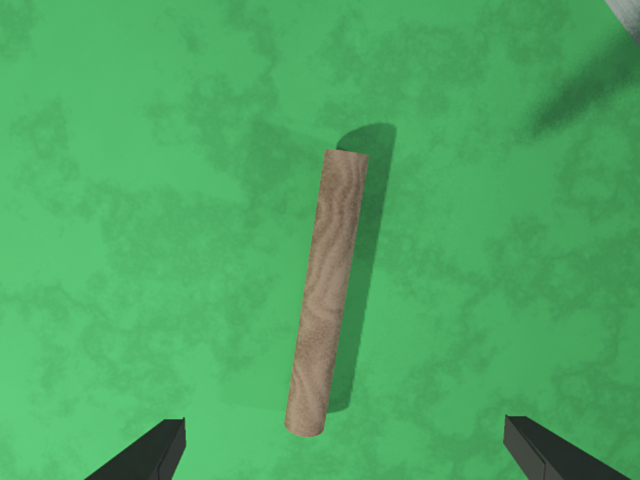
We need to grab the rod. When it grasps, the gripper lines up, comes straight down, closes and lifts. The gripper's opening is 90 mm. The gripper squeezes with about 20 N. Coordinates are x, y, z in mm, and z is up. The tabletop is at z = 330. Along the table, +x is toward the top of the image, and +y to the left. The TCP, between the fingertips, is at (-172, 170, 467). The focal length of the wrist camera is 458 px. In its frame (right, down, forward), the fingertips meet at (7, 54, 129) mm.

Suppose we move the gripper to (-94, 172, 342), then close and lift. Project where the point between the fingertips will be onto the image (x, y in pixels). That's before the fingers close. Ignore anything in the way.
(324, 156)

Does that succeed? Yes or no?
Yes

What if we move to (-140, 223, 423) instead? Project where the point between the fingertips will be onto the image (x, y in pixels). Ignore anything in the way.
(189, 280)
